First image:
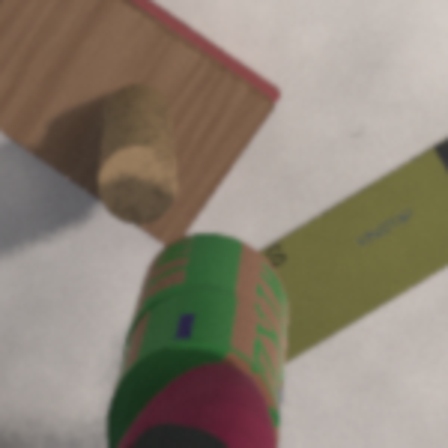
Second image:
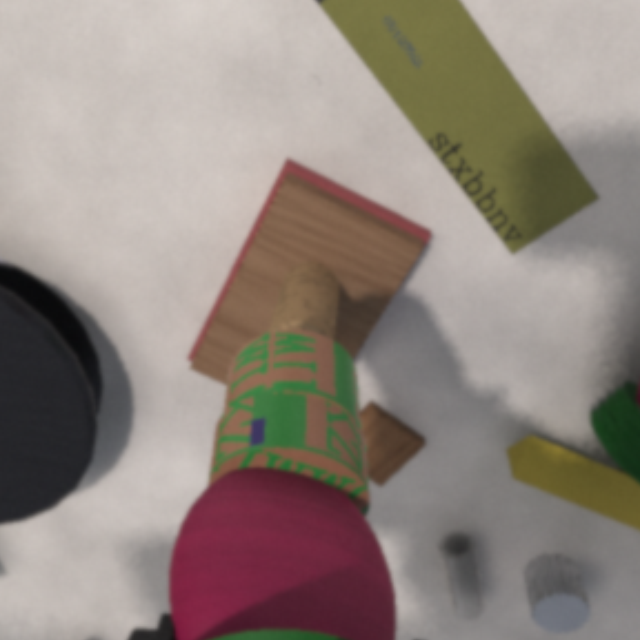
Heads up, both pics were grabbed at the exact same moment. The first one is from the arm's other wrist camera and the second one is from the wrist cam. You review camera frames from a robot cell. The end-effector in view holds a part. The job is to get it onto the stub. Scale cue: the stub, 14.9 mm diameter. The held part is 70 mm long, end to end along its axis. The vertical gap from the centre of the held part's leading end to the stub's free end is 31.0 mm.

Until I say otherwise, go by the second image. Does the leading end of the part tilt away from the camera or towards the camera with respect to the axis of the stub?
Towards
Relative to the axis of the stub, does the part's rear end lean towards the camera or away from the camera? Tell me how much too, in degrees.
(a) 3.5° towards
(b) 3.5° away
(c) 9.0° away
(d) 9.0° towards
c
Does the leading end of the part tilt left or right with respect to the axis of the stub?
Left
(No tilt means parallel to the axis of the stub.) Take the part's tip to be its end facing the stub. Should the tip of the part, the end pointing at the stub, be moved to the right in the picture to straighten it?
Yes
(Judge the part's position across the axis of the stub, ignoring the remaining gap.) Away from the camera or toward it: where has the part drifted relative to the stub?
Toward it
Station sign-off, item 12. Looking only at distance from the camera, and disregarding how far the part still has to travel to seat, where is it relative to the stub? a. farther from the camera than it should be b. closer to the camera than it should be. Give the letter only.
b
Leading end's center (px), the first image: (214,302)
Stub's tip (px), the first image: (137,185)
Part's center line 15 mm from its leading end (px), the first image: (202,367)
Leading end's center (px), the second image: (292,378)
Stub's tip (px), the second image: (298,350)
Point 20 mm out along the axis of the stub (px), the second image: (288,401)
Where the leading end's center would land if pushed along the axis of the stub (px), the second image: (308,300)
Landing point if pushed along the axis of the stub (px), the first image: (202,206)
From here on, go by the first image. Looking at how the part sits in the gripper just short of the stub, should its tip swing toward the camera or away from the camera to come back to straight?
Its tip should swing 2.6° away from the camera.
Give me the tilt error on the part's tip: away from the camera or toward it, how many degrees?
Toward the camera, 2.6°
